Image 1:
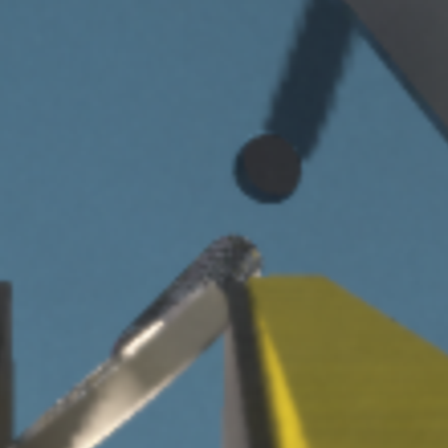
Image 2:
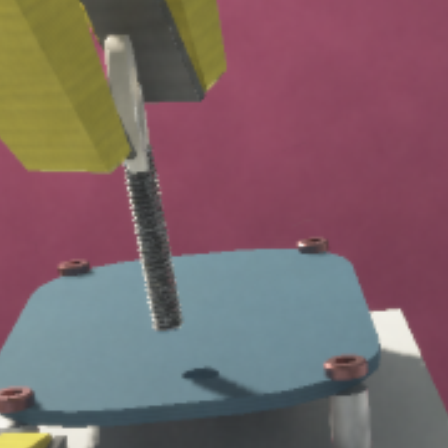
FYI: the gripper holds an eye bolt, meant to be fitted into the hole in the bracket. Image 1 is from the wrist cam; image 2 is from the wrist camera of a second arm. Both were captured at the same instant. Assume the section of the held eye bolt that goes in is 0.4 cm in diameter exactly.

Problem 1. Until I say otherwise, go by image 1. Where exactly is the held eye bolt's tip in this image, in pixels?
(235, 261)

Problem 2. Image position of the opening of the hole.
(267, 168)

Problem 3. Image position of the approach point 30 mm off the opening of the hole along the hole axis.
(105, 289)

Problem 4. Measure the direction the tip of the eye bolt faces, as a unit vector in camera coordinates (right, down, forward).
[0.31, -0.30, 0.90]

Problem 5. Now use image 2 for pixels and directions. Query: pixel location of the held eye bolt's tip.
(168, 326)

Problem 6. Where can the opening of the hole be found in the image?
(201, 373)

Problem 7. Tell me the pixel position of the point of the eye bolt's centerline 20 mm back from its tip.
(140, 170)

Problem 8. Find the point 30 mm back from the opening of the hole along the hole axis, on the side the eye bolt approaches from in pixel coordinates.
(171, 130)

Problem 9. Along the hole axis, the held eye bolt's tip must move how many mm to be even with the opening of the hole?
5.4 mm

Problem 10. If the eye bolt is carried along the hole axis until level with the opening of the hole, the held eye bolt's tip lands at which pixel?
(174, 367)

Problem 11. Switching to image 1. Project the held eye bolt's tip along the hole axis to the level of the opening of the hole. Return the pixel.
(259, 241)

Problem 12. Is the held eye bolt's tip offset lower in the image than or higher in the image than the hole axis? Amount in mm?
5.2 mm lower

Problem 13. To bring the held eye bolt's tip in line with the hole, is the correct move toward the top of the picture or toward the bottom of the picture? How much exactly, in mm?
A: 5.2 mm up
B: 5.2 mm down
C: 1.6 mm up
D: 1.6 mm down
A

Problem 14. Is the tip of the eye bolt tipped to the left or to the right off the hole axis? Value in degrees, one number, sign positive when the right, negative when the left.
-4.9

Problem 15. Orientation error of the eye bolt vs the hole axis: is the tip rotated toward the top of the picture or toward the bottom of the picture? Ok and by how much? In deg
1.4 degrees down

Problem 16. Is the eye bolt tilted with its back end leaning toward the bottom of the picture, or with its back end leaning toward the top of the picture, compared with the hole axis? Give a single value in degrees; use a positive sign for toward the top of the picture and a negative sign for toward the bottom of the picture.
1.4

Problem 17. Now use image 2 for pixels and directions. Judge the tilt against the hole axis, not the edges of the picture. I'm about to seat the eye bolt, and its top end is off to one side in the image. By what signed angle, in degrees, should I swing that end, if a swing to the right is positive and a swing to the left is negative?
2.6°

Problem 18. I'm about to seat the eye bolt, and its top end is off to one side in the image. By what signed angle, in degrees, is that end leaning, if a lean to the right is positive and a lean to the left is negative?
-2.6°
